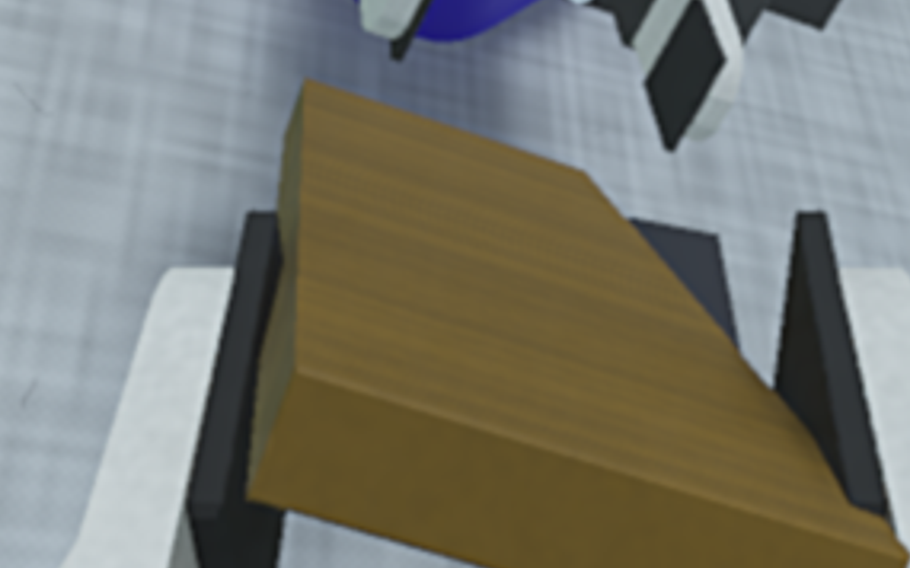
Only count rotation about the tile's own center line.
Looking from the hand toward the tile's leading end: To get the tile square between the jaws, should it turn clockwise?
no
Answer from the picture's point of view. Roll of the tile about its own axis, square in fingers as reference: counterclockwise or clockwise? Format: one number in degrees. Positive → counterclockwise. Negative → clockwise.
-19.6
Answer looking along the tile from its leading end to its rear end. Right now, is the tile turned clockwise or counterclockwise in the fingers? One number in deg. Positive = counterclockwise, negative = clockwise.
19.6
